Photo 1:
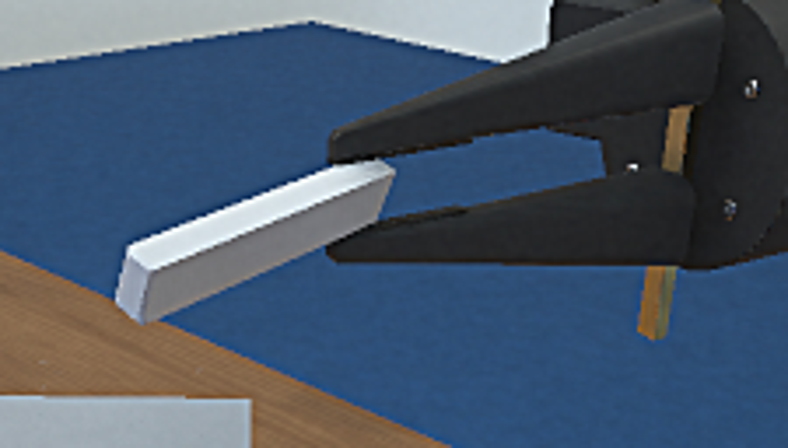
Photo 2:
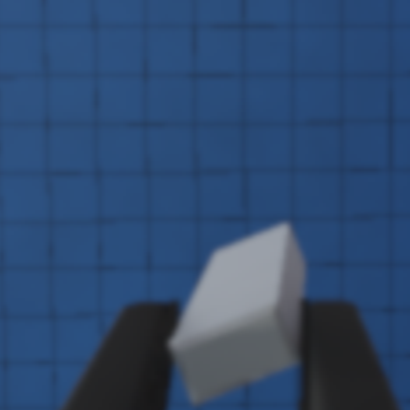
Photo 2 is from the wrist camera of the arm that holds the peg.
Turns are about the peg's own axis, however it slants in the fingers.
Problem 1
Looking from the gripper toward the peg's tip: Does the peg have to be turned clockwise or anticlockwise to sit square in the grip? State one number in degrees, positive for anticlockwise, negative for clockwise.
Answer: -22
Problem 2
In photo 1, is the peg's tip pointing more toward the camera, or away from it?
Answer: Toward
